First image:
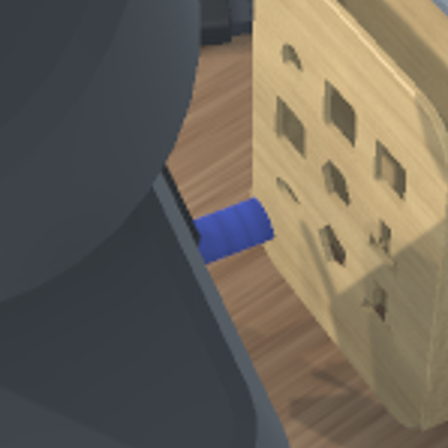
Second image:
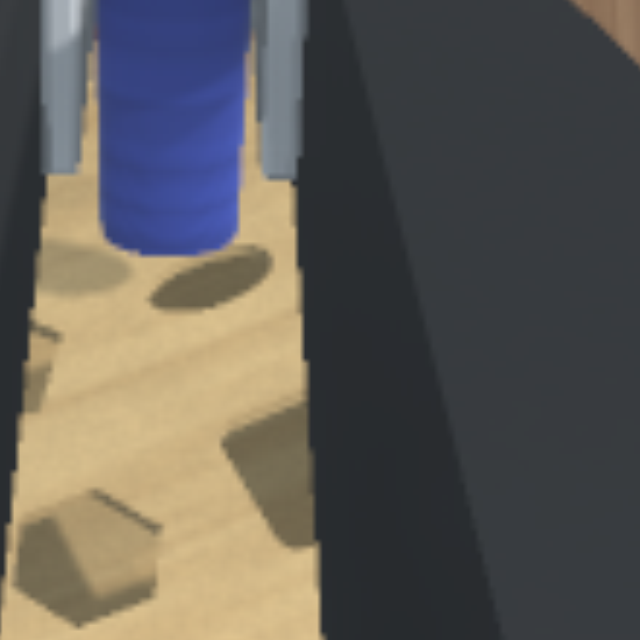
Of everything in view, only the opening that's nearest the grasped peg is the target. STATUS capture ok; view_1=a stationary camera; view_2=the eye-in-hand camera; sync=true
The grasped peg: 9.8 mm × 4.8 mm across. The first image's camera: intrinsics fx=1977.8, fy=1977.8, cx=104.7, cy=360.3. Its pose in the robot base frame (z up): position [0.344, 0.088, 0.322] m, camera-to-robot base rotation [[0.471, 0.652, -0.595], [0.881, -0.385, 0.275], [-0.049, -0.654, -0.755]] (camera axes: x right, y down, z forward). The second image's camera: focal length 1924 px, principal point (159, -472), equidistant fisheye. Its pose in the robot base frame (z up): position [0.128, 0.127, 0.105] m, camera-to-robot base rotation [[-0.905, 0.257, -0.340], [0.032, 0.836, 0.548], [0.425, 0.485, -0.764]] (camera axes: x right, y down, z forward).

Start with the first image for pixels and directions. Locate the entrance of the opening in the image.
(288, 194)
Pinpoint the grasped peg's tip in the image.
(264, 217)
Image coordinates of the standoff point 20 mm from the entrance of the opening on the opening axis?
(204, 227)
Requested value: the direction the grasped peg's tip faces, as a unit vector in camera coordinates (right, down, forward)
[0.90, -0.35, 0.27]
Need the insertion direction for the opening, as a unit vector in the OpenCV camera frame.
[0.89, -0.36, 0.26]
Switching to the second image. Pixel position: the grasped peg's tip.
(168, 232)
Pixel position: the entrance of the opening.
(210, 278)
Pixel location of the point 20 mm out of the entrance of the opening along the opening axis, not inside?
(214, 110)
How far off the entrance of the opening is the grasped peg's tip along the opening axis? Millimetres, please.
7.6 mm
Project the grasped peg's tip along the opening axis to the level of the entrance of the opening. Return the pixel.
(168, 291)
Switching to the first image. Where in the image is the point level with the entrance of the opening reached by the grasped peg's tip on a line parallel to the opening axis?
(296, 205)
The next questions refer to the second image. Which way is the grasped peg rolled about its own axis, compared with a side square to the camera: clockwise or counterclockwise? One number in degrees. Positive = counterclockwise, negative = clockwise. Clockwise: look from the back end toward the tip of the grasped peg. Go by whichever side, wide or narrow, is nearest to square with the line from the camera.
0
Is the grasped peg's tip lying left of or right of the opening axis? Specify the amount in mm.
Left, 3.1 mm
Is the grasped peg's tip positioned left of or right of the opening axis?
Left
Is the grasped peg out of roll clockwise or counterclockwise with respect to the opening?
Clockwise
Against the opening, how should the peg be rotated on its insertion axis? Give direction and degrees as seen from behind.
Anticlockwise 26°
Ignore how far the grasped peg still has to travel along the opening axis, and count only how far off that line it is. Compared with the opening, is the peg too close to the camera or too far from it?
Too close
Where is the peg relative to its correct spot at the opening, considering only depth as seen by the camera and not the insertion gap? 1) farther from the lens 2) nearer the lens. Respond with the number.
2
